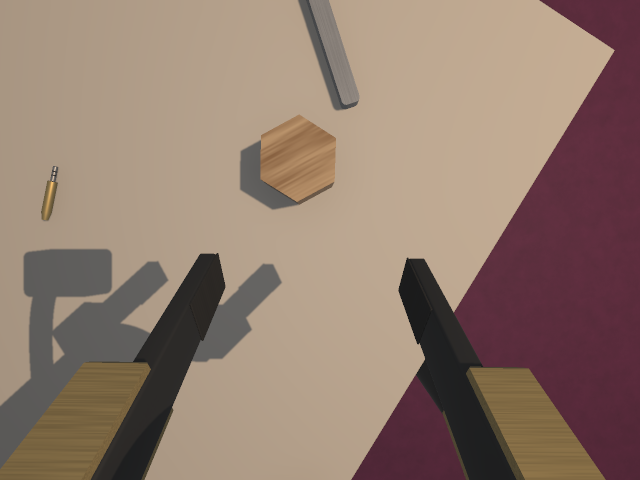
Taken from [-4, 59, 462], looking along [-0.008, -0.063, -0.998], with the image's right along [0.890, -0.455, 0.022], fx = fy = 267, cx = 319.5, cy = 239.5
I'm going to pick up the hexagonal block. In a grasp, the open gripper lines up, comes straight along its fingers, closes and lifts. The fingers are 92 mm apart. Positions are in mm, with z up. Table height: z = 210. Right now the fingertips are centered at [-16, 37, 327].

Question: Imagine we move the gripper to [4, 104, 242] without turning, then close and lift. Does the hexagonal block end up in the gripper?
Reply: Yes

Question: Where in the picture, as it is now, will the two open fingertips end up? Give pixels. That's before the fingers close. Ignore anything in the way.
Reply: [240, 167] and [353, 170]

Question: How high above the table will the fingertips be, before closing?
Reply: 32 mm
